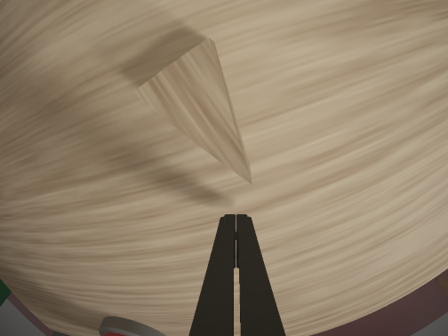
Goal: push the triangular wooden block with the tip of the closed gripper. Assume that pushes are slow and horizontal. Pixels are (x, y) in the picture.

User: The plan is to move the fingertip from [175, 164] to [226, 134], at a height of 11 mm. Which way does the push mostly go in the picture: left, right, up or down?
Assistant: right

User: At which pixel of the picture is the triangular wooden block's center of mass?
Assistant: [201, 102]

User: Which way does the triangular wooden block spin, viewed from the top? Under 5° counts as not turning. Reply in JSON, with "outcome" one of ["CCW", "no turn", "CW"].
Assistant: {"outcome": "CCW"}
